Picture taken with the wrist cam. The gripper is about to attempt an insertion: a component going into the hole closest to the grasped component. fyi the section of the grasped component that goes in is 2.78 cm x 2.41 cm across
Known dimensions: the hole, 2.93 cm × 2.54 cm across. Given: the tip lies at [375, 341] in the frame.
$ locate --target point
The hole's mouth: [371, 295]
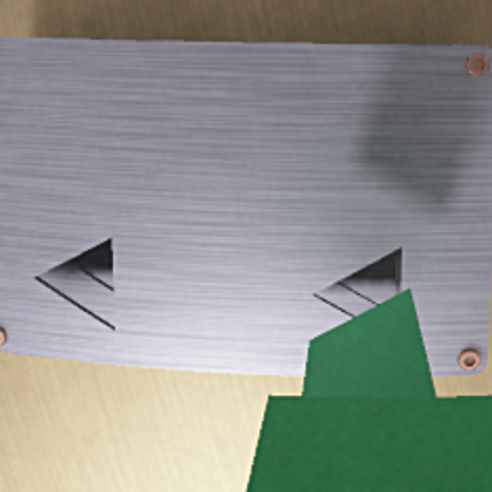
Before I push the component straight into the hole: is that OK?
Yes. It's lined up and straight, so slide it straight in.
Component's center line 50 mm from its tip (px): [383, 430]
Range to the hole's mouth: 24.6 cm
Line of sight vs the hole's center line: 17°
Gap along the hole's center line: 37.7 mm
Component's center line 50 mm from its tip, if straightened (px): [383, 430]
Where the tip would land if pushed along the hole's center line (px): [371, 296]
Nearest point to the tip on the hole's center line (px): [375, 340]
